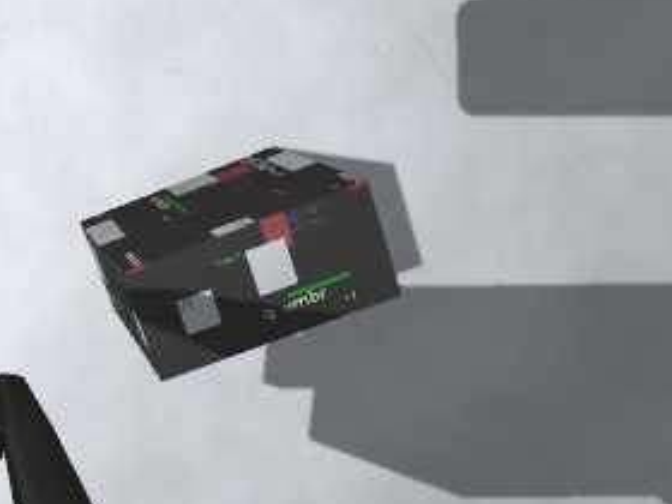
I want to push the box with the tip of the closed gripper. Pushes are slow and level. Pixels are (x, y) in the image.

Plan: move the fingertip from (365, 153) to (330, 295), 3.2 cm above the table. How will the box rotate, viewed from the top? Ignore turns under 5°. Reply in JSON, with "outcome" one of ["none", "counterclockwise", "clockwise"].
{"outcome": "clockwise"}
